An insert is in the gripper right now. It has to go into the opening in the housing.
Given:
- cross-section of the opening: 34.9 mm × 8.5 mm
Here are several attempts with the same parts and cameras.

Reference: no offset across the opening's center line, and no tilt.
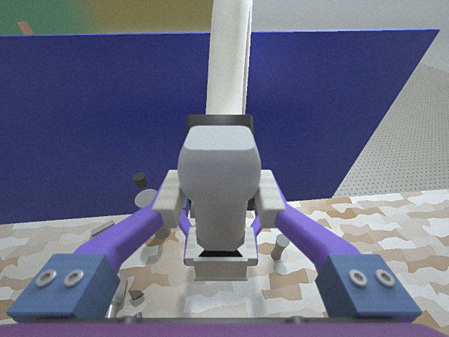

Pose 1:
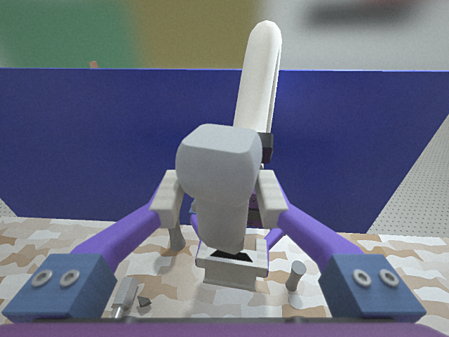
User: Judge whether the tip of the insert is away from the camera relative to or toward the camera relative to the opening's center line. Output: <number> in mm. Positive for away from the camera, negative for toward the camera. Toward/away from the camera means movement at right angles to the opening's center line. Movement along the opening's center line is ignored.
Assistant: -3.1
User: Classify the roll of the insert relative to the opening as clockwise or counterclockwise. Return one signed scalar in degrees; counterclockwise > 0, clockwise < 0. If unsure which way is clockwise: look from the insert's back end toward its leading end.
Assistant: -9
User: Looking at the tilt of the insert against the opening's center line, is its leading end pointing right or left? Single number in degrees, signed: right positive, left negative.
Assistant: 1
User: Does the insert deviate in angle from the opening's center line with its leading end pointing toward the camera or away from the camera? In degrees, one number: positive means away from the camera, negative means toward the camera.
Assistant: 9
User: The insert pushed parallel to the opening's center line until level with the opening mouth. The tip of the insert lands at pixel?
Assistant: (221, 257)
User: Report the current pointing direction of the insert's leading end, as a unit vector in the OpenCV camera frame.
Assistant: [-0.01, 0.84, 0.55]

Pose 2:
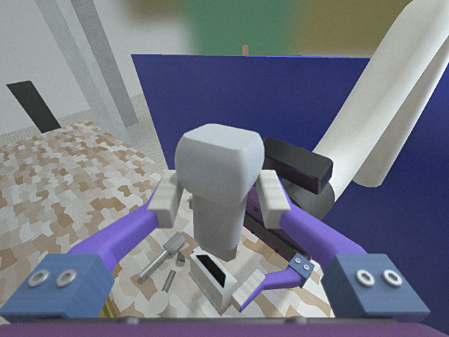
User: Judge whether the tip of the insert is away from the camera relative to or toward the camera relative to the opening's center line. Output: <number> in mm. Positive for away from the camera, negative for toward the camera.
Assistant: 0.3
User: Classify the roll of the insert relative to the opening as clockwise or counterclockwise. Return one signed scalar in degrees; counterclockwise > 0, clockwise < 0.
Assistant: 20
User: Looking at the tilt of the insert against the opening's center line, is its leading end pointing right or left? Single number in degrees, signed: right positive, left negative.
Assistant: 0
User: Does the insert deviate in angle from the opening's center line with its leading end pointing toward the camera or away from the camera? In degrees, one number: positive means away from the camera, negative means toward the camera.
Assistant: -1
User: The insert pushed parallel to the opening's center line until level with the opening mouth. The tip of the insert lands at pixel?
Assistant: (214, 267)
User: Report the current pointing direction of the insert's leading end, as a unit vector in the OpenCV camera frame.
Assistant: [-0.06, 0.87, 0.48]

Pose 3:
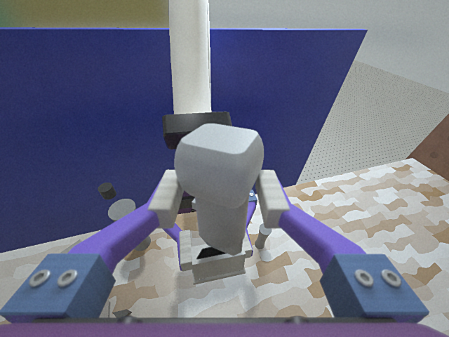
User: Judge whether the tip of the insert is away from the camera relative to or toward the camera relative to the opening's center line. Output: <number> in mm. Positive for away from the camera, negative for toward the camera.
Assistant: -0.8
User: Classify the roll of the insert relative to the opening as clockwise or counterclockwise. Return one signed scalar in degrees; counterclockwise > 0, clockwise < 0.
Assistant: -36
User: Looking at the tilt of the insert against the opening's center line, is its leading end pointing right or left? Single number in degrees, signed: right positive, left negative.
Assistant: 0
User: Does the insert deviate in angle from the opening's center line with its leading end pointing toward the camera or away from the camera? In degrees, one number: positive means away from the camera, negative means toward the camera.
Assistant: 0
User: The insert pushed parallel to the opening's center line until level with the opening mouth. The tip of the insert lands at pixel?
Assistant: (221, 251)
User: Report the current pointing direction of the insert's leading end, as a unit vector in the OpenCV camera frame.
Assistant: [-0.01, 0.84, 0.55]

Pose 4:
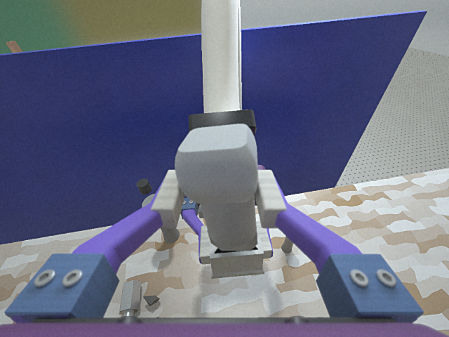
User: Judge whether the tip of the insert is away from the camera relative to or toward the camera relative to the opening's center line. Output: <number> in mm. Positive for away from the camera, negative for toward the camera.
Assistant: -3.0
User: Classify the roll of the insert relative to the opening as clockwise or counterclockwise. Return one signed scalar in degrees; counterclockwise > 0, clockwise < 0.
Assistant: -10
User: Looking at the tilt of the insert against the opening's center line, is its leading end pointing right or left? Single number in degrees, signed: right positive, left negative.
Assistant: 4
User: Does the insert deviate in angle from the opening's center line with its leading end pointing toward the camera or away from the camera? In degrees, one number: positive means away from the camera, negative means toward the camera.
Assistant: 0
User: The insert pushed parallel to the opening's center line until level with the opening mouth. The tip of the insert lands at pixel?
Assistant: (235, 250)
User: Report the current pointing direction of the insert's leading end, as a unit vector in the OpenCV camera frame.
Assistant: [0.15, 0.83, 0.54]

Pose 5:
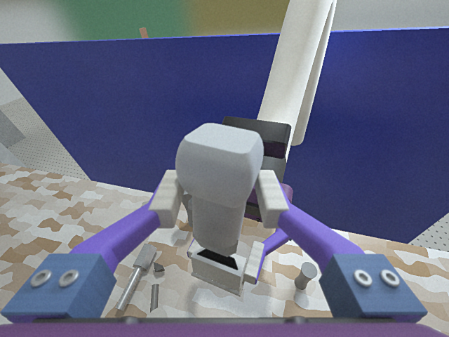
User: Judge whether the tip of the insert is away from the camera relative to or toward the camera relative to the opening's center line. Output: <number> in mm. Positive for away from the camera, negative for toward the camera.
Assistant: 2.4
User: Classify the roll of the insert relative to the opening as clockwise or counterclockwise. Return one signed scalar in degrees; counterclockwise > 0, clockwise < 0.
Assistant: 1
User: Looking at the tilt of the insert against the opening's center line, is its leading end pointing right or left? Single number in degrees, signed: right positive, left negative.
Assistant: -4
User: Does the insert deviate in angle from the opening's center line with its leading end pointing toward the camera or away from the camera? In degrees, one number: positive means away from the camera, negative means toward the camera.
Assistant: -1
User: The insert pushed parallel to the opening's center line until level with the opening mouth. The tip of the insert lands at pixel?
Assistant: (215, 254)
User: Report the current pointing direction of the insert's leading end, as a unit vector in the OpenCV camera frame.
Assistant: [-0.08, 0.84, 0.53]

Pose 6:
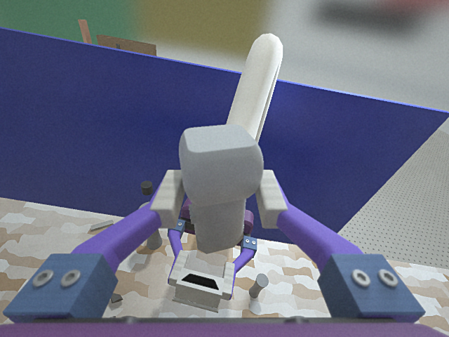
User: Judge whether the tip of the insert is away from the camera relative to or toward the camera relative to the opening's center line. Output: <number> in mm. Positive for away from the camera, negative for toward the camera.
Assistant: -1.0
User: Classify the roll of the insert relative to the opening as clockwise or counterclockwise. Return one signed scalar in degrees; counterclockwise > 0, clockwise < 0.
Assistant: 24
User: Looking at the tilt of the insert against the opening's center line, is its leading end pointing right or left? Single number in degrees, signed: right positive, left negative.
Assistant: 10
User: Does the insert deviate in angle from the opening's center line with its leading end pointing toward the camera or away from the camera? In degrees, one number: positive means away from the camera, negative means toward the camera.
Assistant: 6
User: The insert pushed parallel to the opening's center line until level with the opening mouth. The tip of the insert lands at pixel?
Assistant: (210, 284)
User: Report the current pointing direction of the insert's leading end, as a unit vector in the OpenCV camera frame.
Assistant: [-0.01, 0.84, 0.55]

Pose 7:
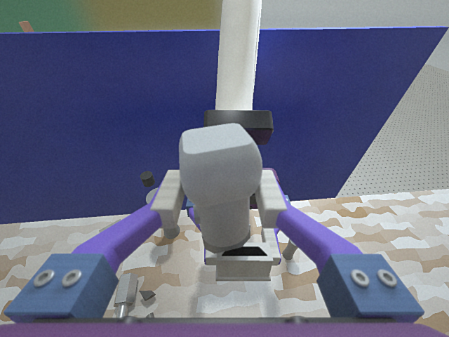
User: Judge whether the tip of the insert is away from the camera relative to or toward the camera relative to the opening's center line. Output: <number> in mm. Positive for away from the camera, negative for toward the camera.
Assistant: 1.2
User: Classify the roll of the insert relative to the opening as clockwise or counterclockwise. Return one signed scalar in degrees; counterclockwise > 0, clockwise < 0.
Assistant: 12
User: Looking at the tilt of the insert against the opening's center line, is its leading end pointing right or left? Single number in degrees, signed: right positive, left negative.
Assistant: 5
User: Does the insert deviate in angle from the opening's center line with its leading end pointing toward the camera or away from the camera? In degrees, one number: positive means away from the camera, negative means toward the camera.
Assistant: 1
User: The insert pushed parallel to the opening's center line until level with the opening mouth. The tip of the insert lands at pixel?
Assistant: (227, 248)
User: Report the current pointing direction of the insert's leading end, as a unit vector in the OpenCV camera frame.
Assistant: [0.08, 0.83, 0.55]
